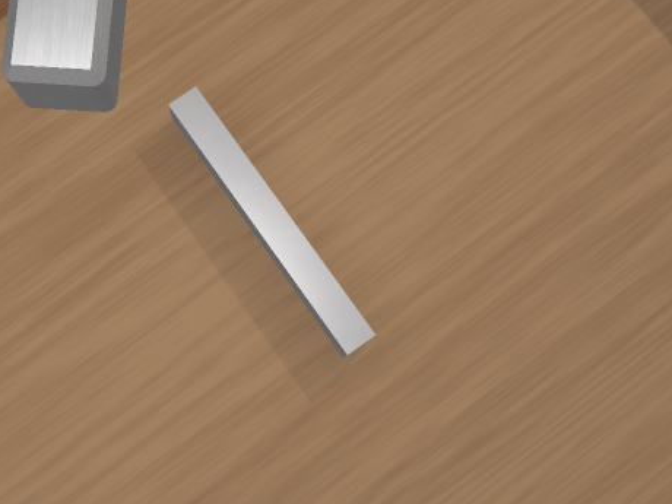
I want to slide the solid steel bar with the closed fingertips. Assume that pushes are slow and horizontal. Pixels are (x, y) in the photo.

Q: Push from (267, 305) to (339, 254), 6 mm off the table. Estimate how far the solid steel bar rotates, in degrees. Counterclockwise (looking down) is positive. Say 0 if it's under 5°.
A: 28
